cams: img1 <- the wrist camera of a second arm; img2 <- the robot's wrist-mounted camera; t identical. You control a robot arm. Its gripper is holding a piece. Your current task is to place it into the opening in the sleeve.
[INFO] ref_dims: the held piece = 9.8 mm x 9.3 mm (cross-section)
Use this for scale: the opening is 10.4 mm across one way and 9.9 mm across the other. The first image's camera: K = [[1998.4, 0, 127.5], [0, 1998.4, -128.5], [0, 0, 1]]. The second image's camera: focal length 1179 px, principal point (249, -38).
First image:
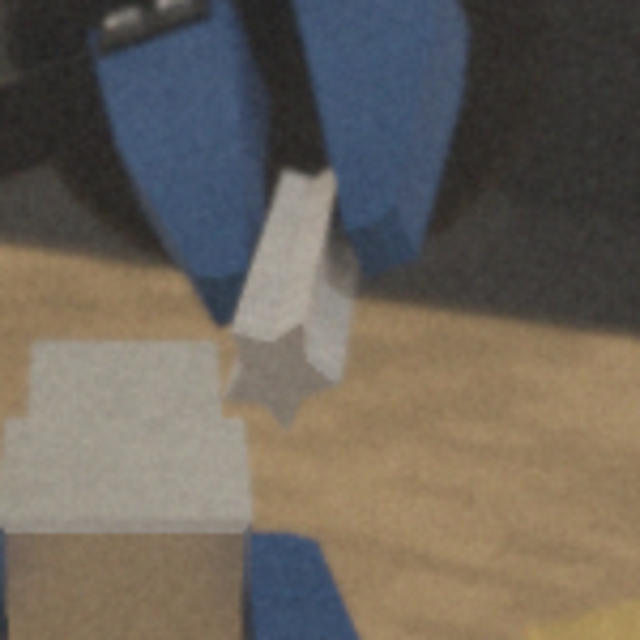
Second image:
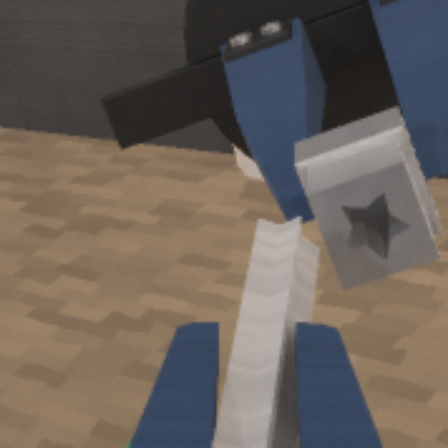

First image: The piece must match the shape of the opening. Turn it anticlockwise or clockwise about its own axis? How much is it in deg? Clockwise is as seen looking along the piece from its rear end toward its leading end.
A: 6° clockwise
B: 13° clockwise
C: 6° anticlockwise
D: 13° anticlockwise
D
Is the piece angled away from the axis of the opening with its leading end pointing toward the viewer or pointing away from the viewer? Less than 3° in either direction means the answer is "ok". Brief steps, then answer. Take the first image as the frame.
Leading end at (276, 375)
30 mm back along its center line: (306, 258)
If it were straight, that would be at (254, 190)
The difference has a component of 64.4 px away from the viewer
At about 9.05 px/mm, that's 64.4 / 9.05 = 7.1 mm
Its rear end leans asin(7.1 / 30) = 14° that way, so its leading end points toward the viewer
=> toward
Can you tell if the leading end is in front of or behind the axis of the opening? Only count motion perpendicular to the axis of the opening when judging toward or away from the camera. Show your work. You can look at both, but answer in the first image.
The first image: leading end at (276, 375), opening at (124, 421)
The second image: leading end at (284, 241), opening at (373, 227)
Let g be the gap along the axis, d the offset away from the first image's camera, and s the offset to the right in the first image
s ≈ 12.6 mm
In the first image it looks 3.6 mm out along the axis: 0.59 g - 0.8 d + 0.05 s = 3.6
In the second image it looks 0.5 mm out along the axis: 0.35 g + 0.92 d + 0.14 s = 0.5
Solving: g = 2.1 mm, d = -2.2 mm
=> in front
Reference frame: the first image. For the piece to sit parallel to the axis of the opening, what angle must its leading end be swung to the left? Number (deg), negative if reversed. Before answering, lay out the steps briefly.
Leading end at (276, 375)
30 mm back along its center line: (306, 258)
If it were straight, that would be at (254, 190)
The difference has a component of 48.8 px to the right
At about 10.41 px/mm, that's 48.8 / 10.41 = 4.7 mm
Its rear end leans asin(4.7 / 30) = 9° that way, so its leading end points to the left
=> -9
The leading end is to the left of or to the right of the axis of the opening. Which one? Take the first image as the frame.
right
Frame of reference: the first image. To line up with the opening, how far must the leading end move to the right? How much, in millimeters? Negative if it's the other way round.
-12.6
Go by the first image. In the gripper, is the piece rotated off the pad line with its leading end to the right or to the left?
left
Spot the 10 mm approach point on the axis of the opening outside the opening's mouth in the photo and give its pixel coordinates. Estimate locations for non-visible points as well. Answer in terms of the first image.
(124, 349)
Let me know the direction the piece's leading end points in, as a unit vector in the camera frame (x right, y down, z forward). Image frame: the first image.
[-0.17, 0.13, -0.98]
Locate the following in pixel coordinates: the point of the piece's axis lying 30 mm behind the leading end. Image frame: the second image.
(258, 396)
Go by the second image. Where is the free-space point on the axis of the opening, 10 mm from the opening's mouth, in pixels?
(377, 253)
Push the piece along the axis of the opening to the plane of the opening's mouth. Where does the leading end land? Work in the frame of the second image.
(284, 236)
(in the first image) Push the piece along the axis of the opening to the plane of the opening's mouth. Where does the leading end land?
(278, 390)
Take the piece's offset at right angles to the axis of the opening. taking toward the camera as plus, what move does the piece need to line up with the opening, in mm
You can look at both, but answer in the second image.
+1.1 mm
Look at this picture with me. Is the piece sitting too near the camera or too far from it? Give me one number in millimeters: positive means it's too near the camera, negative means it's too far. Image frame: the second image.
-1.1 mm
